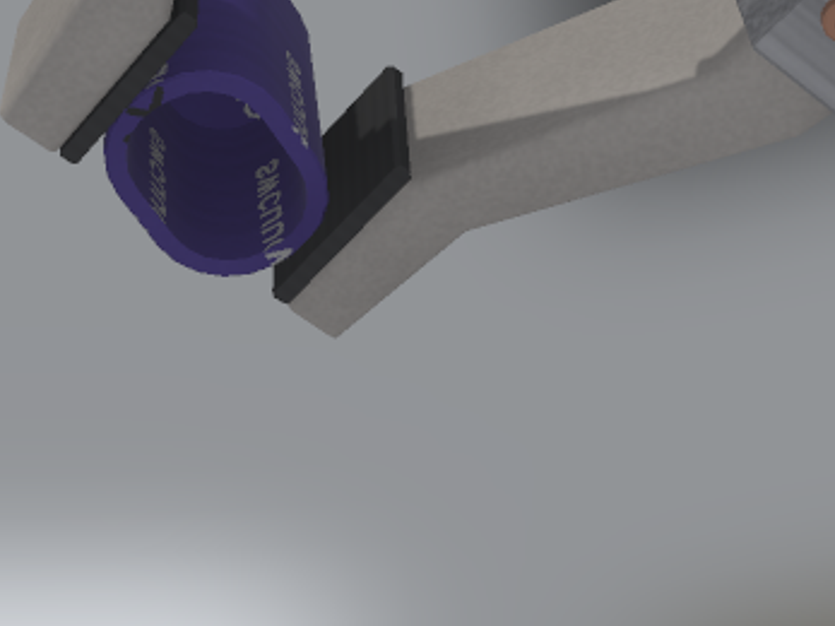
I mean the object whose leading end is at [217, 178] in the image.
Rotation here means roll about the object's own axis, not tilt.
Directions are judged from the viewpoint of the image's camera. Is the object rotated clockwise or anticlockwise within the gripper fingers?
clockwise
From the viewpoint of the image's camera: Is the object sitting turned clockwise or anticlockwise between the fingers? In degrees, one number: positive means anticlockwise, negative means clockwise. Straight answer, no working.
-20
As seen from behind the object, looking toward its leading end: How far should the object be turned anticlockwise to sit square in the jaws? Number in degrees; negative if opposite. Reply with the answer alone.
-20
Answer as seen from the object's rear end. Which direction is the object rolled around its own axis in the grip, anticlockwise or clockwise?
anticlockwise
